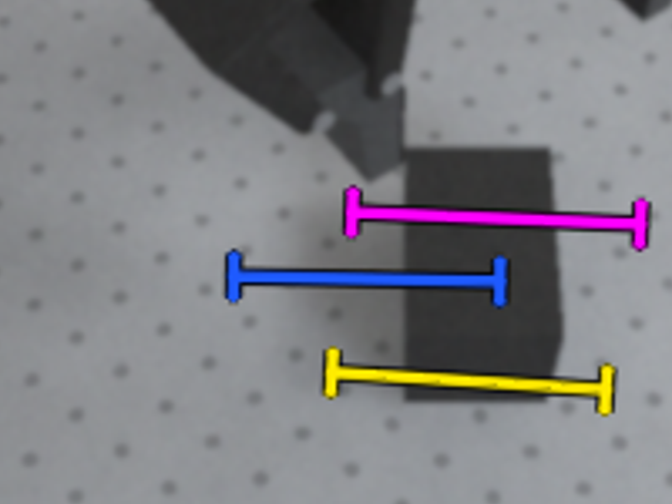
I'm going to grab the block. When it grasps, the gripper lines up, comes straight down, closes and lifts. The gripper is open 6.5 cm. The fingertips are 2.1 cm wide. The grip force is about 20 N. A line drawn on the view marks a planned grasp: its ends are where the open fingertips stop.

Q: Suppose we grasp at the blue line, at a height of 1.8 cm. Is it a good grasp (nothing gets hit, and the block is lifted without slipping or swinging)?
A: No
